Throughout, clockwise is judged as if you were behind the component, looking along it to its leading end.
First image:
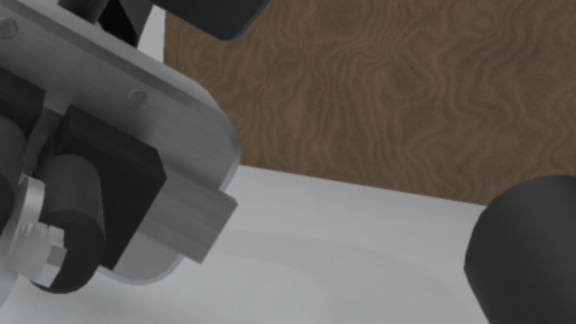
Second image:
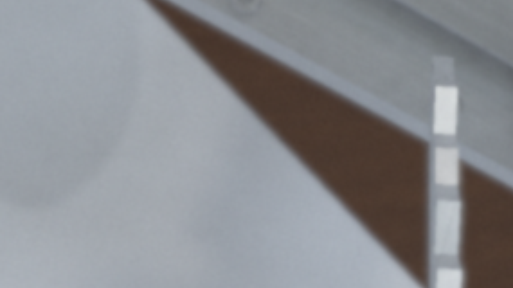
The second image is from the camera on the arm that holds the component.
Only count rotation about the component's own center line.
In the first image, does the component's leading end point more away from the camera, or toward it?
toward
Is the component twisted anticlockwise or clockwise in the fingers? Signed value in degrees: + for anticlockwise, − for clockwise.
-6.4
